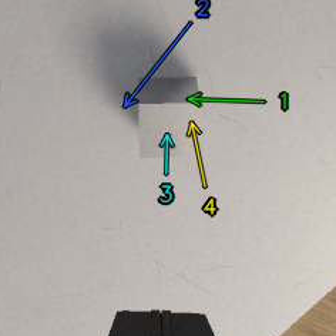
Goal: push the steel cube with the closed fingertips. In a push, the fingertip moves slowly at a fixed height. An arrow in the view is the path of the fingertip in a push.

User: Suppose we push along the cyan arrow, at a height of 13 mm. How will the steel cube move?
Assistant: It slides along with almost no turn.
